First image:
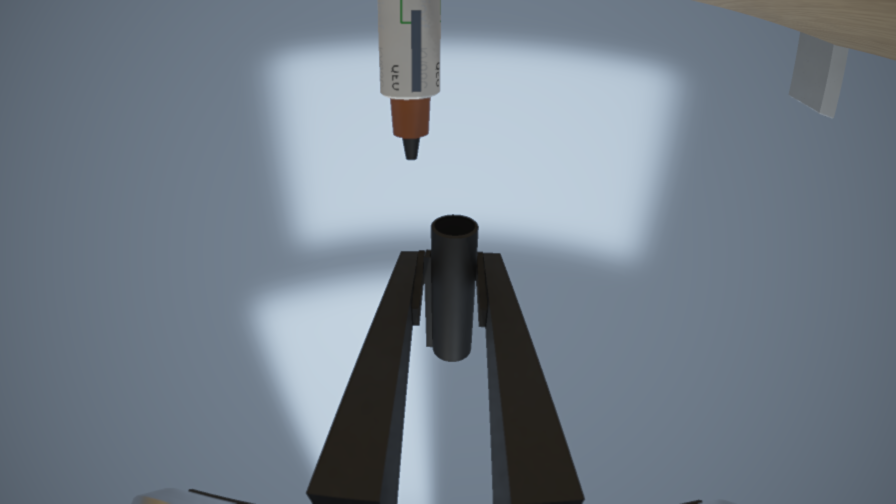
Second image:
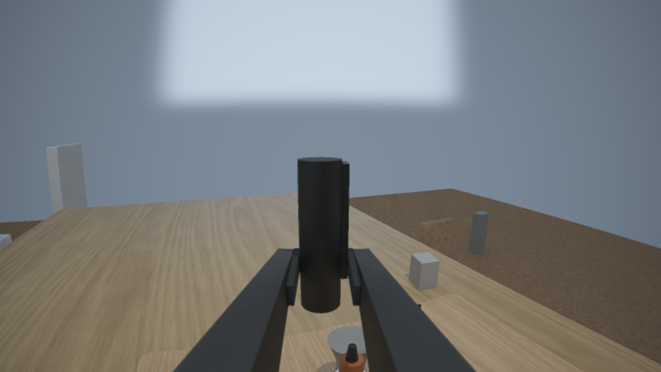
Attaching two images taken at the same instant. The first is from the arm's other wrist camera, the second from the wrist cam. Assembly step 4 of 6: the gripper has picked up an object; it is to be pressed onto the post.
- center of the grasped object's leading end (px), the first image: (454, 225)
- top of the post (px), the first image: (411, 158)
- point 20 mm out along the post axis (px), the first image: (413, 217)
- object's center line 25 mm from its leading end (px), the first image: (453, 286)
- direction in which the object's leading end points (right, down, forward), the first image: [0.01, -0.83, -0.55]
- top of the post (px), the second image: (352, 345)
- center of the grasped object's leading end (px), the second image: (320, 303)
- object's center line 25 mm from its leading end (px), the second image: (320, 245)
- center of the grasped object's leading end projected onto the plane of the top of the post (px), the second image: (321, 346)
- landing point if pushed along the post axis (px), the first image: (456, 159)
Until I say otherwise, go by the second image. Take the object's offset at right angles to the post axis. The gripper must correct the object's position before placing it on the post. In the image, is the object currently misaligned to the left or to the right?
To the left
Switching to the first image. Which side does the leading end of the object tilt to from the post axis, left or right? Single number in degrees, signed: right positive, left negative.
-0.2
